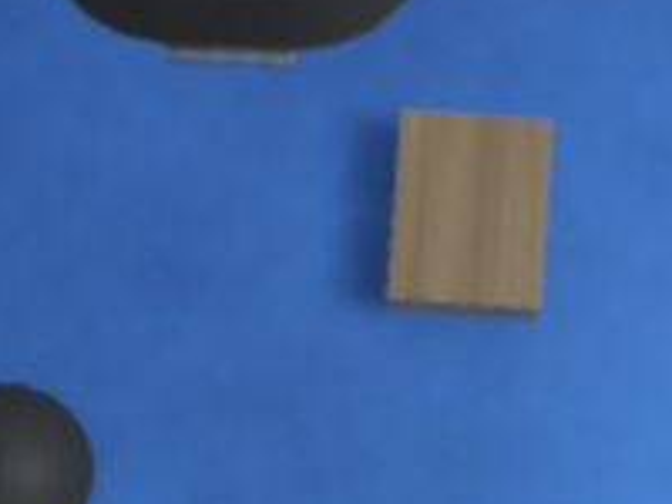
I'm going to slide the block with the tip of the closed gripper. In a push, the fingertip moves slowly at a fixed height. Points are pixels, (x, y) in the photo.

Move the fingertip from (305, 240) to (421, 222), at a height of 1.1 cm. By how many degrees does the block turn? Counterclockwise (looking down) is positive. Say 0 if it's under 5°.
0
